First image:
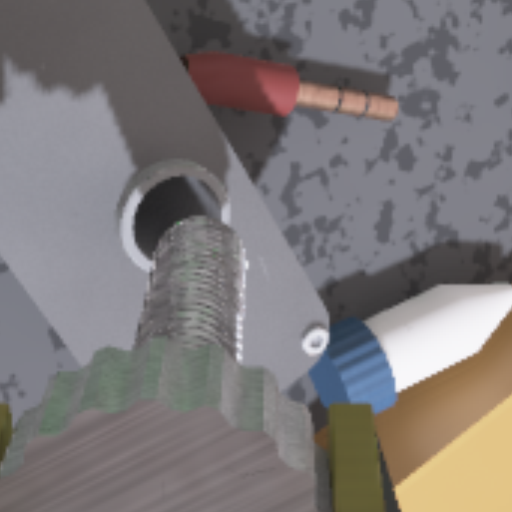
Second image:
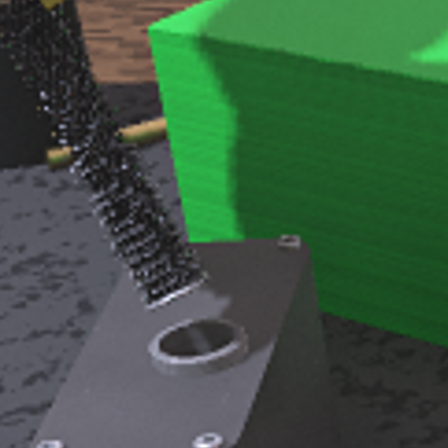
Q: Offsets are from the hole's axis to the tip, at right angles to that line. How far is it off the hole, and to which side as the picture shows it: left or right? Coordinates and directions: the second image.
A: 2 mm to the left

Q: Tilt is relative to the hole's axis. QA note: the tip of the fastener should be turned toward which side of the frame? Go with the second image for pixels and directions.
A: Left

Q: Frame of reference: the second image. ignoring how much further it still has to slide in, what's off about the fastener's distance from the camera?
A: it's too close

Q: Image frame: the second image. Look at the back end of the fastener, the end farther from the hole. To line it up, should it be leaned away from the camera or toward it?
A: Toward it

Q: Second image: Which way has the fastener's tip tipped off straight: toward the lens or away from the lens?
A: Toward the lens, by 19°.

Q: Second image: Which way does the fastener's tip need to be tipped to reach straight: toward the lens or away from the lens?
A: Away from the lens, by 19°.
